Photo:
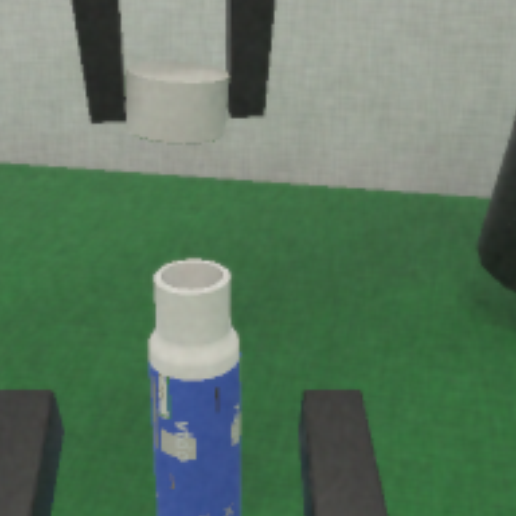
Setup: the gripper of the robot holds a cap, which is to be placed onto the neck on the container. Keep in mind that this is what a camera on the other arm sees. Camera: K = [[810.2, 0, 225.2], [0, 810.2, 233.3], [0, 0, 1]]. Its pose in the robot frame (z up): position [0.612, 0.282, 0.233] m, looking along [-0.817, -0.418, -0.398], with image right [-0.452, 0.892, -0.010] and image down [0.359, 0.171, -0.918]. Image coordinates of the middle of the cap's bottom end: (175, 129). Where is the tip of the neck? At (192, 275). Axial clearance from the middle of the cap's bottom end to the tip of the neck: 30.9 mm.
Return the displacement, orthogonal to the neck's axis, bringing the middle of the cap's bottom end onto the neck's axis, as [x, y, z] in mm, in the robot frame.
[7.3, 7.3, 0.0]
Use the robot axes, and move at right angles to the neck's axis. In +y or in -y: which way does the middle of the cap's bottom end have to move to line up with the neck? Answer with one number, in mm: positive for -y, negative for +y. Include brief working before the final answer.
Move right ≈ 2.6 mm, along [-0.50, 0.86, 0.00]
Move away from the camera ≈ -10.0 mm, along [-0.86, -0.50, 0.00]
y: 2.6 × 0.86 + -10.0 × -0.5 = 7.2 mm
So: -7.2
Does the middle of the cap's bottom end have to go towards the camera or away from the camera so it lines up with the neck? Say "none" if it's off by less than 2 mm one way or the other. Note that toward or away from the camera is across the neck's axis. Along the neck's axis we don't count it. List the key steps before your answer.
Leading end at (175, 129), neck at (192, 275)
Gap along the axis ≈ 30.9 mm
Pushed straight on, it lands at (180, 256)
Its miss has a component of 18.8 px away from the camera
Scale that way ≈ 1.88 px/mm
Offset = 18.8 / 1.88 = 10.0 mm
So: towards
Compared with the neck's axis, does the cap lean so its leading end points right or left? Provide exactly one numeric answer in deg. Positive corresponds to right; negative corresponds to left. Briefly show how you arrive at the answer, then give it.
Leading end at (175, 129)
10 mm back along its center line: (177, 84)
If it were straight, that would be at (173, 84)
The difference has a component of 3.8 px right
At about 4.65 px/mm, that's 3.8 / 4.65 = 0.8 mm
Its back end leans asin(0.8 / 10) = 5° that way, so its leading end points left
So: -5
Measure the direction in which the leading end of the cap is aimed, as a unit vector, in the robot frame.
[0.05, -0.07, -1.00]
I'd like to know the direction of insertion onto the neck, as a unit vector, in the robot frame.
[0.00, 0.00, -1.00]
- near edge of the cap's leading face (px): (175, 144)
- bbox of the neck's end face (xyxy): [153, 259, 229, 292]
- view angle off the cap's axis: 74 degrees
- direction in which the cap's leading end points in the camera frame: [-0.07, 0.92, 0.39]
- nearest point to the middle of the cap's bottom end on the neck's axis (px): (188, 142)
